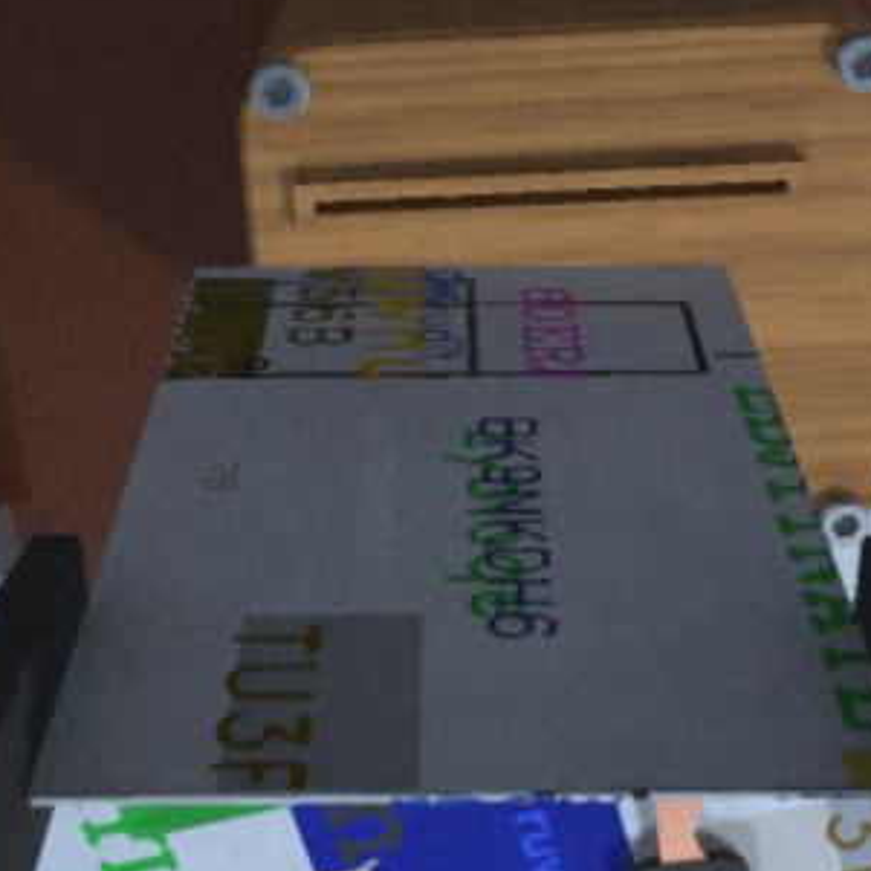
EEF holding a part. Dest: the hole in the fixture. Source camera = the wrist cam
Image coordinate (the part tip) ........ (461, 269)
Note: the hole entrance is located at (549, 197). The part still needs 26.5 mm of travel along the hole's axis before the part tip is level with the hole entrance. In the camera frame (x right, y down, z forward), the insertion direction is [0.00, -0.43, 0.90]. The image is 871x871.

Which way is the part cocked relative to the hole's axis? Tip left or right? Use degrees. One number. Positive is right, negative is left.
-1
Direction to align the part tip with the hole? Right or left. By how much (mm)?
10 mm right
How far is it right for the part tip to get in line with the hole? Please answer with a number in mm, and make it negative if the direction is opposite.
+10
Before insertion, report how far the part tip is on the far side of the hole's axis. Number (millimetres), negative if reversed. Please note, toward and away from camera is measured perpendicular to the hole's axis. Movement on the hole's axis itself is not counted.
-1
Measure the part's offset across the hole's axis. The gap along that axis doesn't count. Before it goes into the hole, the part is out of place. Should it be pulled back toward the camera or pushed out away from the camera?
Pushed out
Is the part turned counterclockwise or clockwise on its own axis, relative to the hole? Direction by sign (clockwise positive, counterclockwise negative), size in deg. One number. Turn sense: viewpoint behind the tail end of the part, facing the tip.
+3
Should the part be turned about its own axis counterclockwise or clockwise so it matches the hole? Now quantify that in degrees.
3 degrees counterclockwise
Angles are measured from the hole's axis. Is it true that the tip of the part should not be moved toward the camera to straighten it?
Yes
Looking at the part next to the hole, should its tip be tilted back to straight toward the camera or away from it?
Its tip should be tilted back away from the camera.
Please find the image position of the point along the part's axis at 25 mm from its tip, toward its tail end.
(463, 373)
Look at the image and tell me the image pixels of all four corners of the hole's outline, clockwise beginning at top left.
(320, 201), (780, 180), (779, 193), (321, 214)
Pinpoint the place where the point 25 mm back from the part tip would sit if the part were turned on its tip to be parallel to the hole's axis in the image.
(459, 365)
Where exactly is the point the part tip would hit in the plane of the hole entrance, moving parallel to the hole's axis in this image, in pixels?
(463, 190)
